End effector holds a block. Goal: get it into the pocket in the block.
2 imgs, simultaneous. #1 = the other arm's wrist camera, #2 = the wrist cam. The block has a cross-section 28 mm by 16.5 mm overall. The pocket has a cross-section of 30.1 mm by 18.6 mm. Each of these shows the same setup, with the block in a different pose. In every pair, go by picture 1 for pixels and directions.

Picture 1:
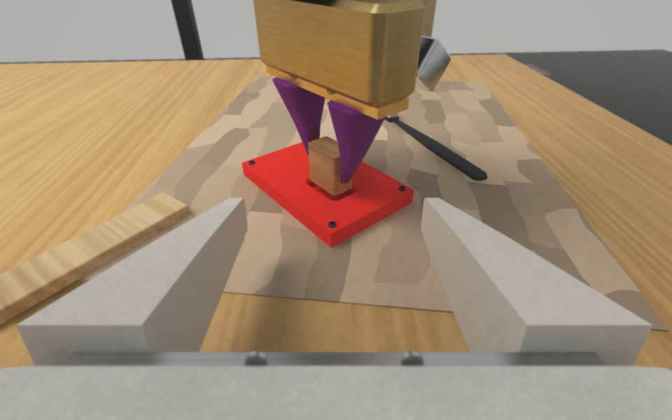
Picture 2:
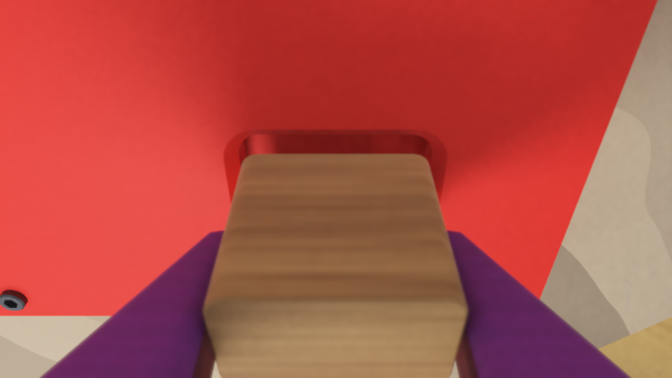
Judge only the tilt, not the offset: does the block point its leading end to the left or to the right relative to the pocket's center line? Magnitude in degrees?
0.0°

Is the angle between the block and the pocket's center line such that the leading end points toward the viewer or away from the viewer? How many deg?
0.0°

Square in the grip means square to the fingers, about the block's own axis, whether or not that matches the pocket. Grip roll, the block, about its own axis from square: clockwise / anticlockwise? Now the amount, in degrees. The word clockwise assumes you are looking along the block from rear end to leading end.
0.0°

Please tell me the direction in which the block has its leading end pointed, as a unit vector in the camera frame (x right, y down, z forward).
[0.01, 0.80, 0.60]

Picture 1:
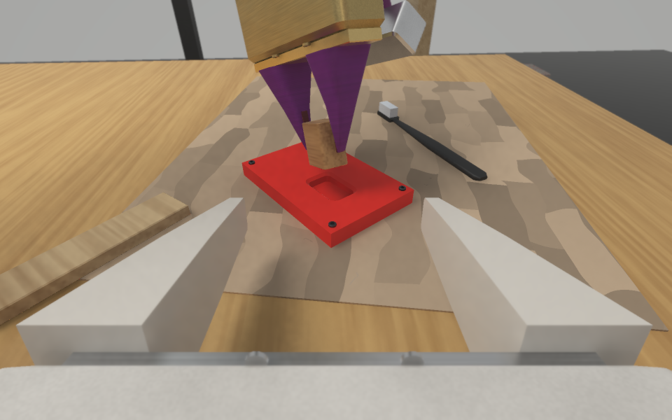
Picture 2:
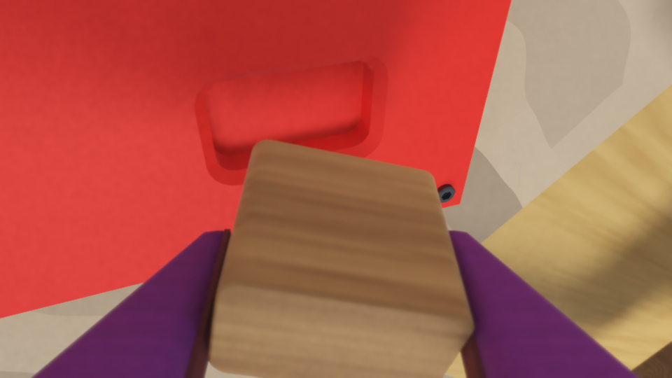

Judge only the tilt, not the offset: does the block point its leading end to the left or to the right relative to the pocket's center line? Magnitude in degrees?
8.5° right

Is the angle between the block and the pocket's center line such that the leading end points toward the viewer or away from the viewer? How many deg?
17.9° toward

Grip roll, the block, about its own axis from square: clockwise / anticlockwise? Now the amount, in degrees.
13.2° clockwise

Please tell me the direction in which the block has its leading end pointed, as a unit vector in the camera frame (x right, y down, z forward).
[0.16, 0.93, 0.32]

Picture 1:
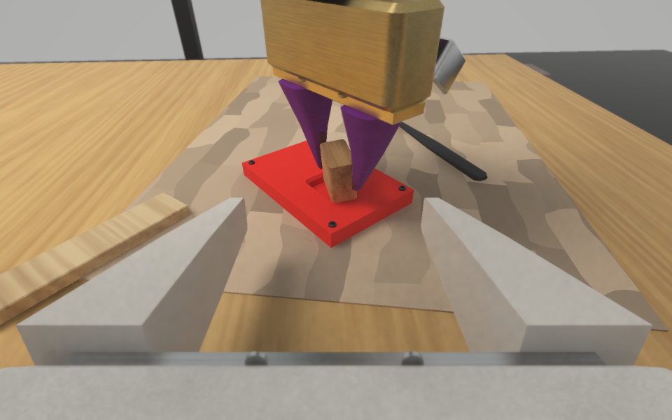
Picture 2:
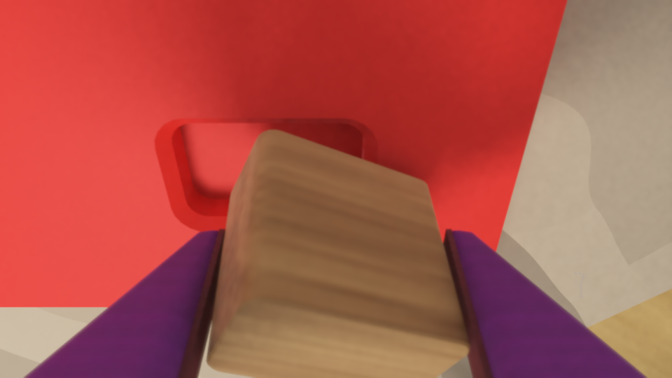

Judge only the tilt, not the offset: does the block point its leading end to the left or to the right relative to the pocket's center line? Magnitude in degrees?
3.5° right

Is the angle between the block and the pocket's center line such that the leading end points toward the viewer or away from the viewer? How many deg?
6.5° away

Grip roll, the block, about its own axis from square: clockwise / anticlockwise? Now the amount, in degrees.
26.2° clockwise

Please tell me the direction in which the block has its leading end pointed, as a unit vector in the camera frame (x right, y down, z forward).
[0.07, 0.73, 0.68]
